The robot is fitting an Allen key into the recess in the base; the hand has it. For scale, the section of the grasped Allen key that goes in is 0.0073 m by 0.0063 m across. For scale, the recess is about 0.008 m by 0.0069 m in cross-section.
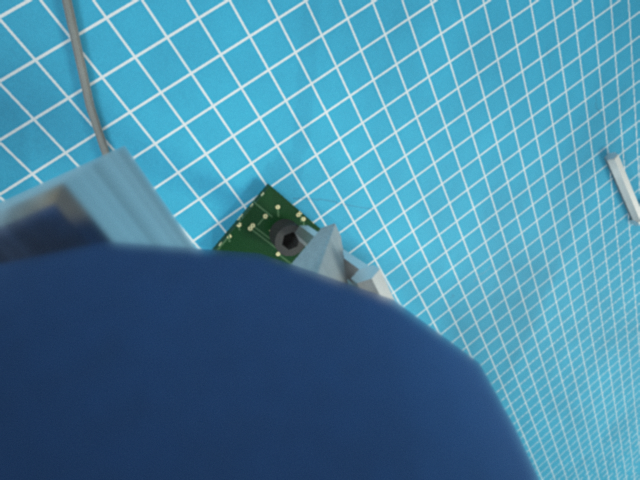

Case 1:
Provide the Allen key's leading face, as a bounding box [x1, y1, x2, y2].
[296, 226, 310, 239]
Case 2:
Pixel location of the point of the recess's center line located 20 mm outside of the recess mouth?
(306, 258)
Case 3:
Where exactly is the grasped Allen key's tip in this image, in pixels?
(303, 232)
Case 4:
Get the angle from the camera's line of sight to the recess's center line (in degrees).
26 degrees
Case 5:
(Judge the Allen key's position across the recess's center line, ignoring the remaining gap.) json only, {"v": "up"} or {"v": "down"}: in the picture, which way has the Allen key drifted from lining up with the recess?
{"v": "up"}
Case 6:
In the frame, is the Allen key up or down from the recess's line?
It's up from the line in the frame.
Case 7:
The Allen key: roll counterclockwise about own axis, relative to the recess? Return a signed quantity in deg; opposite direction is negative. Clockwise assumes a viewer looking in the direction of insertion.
-21
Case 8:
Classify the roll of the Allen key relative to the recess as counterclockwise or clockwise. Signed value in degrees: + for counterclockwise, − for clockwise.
-21
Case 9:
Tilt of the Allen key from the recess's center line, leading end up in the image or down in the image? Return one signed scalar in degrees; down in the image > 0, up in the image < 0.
8
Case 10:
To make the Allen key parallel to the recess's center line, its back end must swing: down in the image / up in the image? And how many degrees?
Down, 8 degrees
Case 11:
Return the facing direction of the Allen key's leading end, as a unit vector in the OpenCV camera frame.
[-0.28, -0.20, 0.94]
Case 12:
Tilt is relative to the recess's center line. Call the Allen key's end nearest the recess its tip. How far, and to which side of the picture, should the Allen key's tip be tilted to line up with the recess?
5° to the left
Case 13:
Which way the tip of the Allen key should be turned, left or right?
It should be turned to the left.
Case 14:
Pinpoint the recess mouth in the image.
(290, 241)
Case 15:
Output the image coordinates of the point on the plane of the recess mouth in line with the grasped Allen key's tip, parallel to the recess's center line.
(301, 231)
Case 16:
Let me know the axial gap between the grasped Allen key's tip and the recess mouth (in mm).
1.6 mm
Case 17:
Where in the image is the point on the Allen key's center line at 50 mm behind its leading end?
(344, 265)
